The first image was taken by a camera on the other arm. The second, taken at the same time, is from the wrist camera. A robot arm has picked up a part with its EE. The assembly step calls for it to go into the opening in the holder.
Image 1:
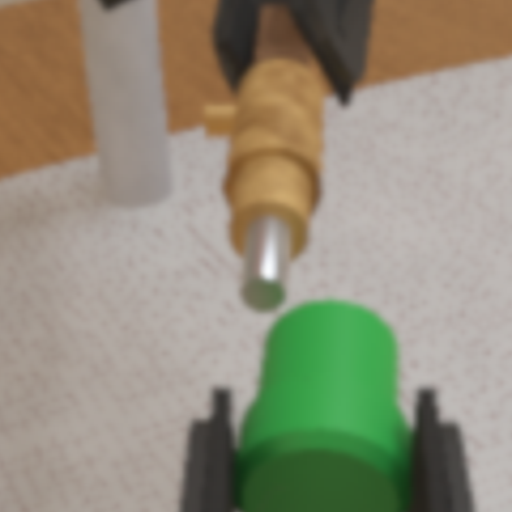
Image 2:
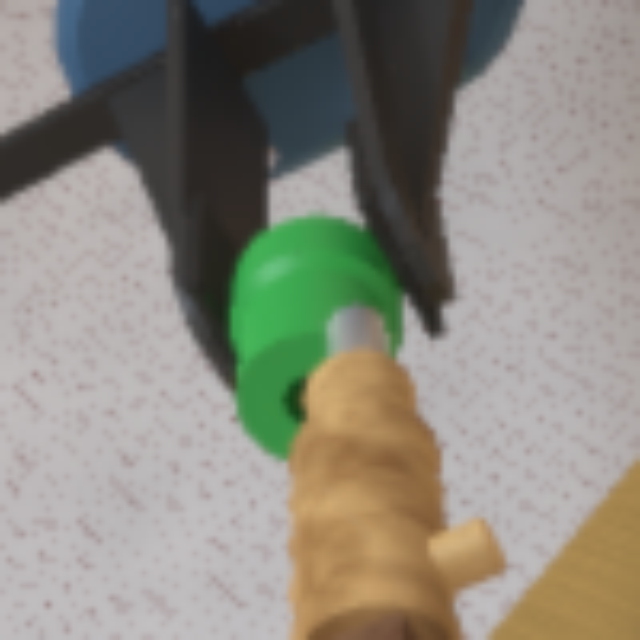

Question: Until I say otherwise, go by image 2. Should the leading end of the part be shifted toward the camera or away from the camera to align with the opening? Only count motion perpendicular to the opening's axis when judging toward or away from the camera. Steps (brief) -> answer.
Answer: Image 2: tip at (356, 329), opening at (314, 401)
Image 1: tip at (263, 295), opening at (331, 353)
Let g be the gap along the axis, d the offset away from image 2's camera, and s the offset to the right in image 2
s ≈ 4.3 mm
In image 2 it looks -7.9 mm out along the axis: 0.54 g + 0.84 d - 0.02 s = -7.9
In image 1 it looks 6.8 mm out along the axis: 0.64 g - 0.67 d - 0.38 s = 6.8
Solving: g = 2.1 mm, d = -10.6 mm
Answer: away

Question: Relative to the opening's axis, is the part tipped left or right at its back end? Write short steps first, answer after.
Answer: Tip at (356, 329)
50 mm back along its center line: (375, 628)
If it were straight, that would be at (354, 635)
The difference has a component of 20.3 px right
At about 11.98 px/mm, that's 20.3 / 11.98 = 1.7 mm
Its back end leans asin(1.7 / 50) = 2° that way, so its tip points left
Answer: right
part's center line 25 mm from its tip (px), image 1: (272, 191)
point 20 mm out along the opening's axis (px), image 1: (337, 263)
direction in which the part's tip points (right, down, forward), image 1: [-0.05, 0.68, -0.74]
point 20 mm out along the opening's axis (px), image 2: (310, 509)
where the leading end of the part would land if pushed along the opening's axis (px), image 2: (356, 319)
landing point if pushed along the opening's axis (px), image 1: (261, 304)

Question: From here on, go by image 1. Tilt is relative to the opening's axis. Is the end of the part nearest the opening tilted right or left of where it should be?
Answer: right
